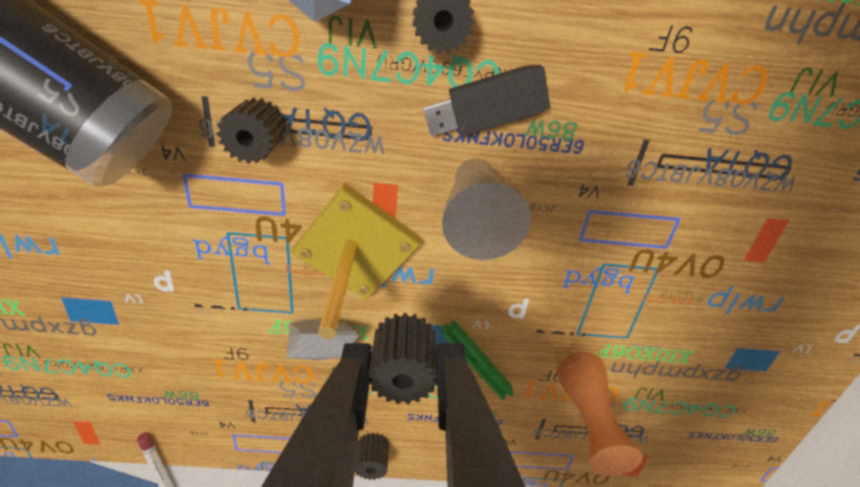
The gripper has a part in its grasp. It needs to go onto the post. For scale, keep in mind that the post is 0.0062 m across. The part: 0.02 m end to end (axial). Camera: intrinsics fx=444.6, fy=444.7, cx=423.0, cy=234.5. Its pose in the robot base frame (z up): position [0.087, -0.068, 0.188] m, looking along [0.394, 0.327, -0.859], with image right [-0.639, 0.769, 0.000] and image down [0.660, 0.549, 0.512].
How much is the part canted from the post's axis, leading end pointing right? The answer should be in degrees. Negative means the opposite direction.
0
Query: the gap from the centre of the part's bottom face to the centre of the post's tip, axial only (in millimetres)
3.9 mm
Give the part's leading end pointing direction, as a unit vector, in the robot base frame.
[0.00, 0.00, -1.00]
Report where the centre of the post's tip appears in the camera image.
(327, 333)
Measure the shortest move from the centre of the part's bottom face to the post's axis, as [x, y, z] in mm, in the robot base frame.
[19.9, -20.3, 0.0]
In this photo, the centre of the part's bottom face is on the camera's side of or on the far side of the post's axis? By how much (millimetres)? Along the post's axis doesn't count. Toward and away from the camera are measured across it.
Camera's side, 7.5 mm
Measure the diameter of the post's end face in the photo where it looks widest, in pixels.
17 px
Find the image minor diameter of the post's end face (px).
12 px
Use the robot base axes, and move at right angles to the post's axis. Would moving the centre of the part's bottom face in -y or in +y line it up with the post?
-y
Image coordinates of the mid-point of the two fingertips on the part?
(404, 353)
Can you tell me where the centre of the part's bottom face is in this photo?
(405, 336)
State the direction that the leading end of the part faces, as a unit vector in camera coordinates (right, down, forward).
[0.00, -0.51, 0.86]
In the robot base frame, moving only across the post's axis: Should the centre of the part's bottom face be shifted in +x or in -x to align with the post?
+x
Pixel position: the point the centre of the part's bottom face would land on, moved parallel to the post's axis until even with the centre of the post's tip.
(405, 328)
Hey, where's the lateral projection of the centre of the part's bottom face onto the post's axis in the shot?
(325, 340)
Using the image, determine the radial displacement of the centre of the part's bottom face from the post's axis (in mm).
28.5 mm
